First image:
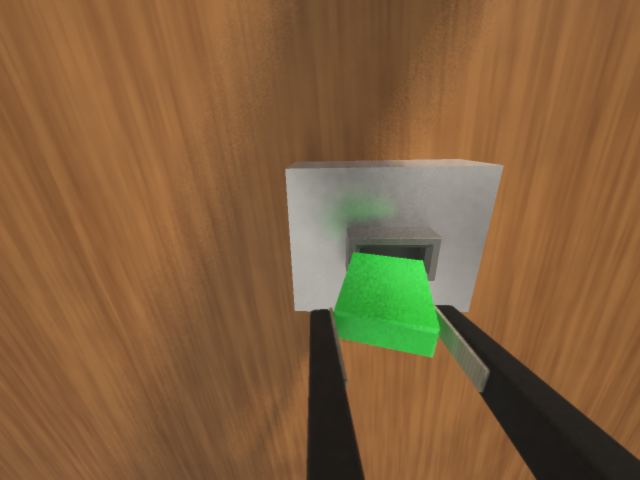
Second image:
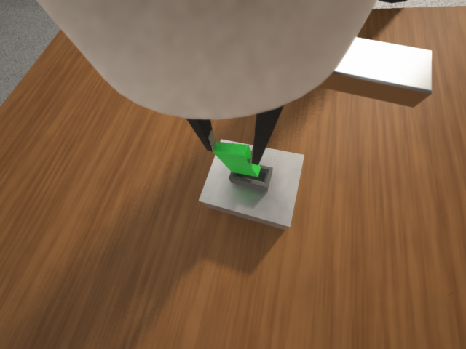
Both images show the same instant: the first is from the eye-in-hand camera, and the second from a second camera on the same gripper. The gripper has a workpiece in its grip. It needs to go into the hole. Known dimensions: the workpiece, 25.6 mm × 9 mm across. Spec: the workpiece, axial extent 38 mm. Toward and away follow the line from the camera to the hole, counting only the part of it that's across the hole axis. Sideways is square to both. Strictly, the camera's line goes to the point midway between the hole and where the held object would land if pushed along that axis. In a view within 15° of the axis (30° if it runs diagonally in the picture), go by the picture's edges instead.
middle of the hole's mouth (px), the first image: [393, 260]
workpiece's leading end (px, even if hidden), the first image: [385, 265]
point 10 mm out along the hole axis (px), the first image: [399, 272]
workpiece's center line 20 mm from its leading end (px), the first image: [384, 294]
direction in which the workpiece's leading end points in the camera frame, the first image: [0.26, -0.37, 0.89]
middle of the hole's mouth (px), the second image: [250, 172]
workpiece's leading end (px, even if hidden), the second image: [246, 170]
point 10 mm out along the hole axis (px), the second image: [249, 168]
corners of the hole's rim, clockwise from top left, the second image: [238, 164], [266, 171], [263, 181], [235, 174]
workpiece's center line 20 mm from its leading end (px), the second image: [238, 159]
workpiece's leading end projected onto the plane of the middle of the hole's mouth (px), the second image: [246, 171]
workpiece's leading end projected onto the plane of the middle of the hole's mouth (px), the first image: [383, 260]
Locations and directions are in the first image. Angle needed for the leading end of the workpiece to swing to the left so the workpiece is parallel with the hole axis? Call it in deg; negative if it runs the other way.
11.8
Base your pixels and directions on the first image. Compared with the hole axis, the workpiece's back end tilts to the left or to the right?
left
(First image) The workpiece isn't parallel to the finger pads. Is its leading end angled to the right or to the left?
right
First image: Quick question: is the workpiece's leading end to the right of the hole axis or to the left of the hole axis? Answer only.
left
